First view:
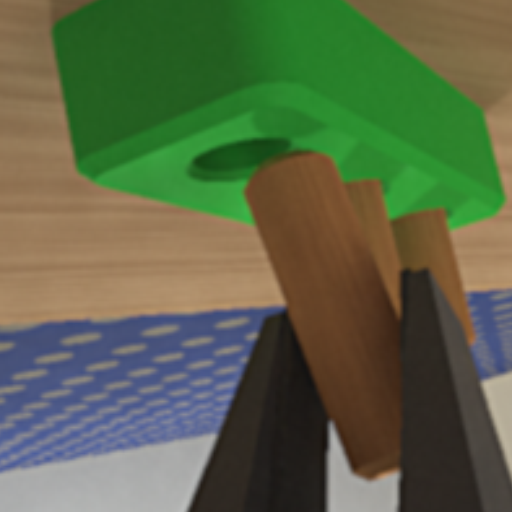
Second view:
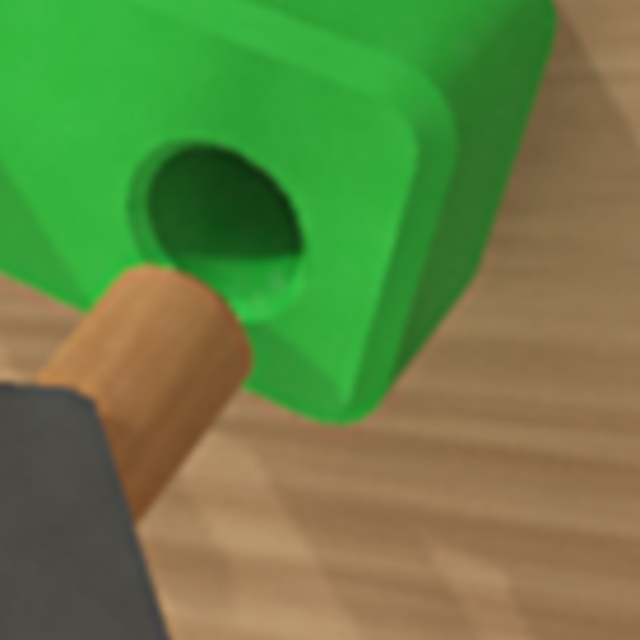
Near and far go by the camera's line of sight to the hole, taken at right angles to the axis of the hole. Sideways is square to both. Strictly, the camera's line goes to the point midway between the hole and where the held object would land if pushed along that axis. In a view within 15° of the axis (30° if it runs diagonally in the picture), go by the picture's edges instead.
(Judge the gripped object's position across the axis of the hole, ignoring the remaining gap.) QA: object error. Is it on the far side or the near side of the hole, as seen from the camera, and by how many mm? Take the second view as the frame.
Far side, 4.2 mm
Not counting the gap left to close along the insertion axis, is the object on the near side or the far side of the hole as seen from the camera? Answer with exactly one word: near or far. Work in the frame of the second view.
far
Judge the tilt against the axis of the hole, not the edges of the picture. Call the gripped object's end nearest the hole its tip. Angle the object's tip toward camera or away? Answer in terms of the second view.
away
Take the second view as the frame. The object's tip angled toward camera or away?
toward
